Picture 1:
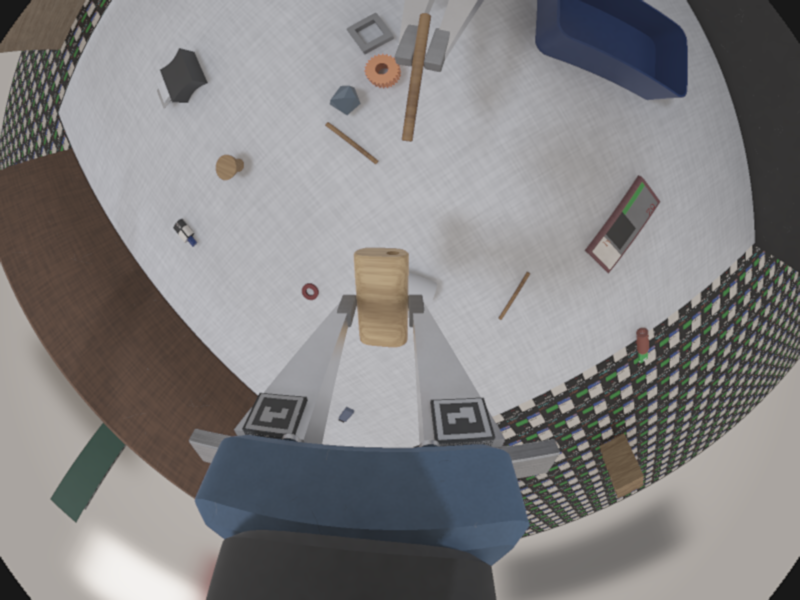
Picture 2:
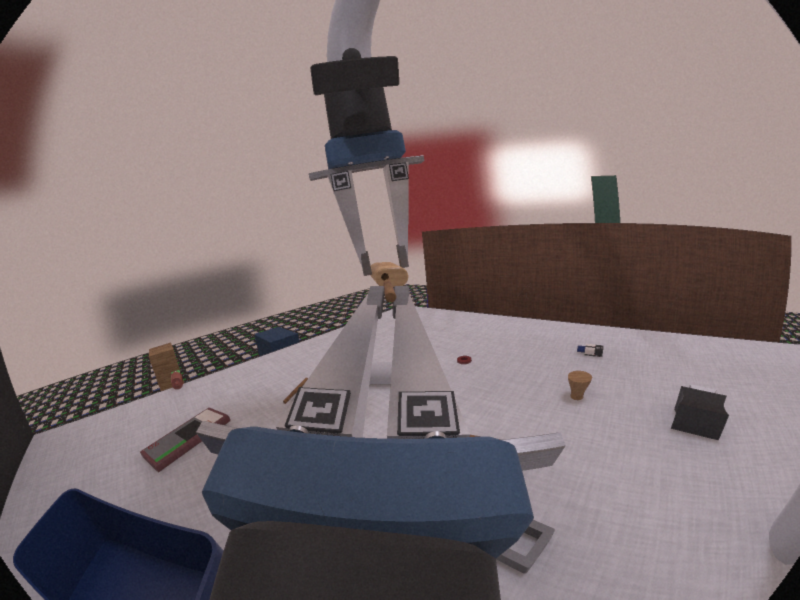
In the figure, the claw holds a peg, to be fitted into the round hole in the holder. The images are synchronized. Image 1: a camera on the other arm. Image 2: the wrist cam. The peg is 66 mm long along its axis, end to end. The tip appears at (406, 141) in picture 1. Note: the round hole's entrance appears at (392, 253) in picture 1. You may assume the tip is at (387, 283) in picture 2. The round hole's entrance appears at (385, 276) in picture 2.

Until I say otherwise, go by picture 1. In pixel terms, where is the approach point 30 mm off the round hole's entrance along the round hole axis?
(392, 196)

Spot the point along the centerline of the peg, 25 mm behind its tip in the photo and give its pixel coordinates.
(414, 91)

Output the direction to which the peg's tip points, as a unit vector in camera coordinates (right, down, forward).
[-0.13, 0.84, 0.53]

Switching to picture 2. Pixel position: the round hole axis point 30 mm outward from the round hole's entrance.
(391, 282)

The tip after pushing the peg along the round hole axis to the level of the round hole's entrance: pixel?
(376, 272)

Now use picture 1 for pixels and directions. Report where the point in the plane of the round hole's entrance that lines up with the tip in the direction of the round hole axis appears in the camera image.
(406, 256)

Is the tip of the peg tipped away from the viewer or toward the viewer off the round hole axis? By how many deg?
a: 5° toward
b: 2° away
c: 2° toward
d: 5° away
d

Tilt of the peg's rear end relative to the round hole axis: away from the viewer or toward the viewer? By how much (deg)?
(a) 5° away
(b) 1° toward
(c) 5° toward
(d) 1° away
c

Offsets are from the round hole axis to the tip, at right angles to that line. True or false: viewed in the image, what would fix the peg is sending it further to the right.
False

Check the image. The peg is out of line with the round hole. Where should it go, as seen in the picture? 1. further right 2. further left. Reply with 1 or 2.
2

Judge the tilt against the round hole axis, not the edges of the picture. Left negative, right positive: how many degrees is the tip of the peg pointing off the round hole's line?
-7°

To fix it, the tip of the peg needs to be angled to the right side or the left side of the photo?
It needs to be angled to the right side.

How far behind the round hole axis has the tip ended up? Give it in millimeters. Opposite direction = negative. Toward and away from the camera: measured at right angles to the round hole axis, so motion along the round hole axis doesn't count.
-5.3

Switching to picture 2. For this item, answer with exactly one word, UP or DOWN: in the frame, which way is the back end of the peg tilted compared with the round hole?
UP

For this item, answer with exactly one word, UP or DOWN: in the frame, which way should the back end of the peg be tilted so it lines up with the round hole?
DOWN

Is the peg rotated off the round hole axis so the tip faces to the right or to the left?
right

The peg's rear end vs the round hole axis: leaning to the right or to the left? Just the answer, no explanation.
left
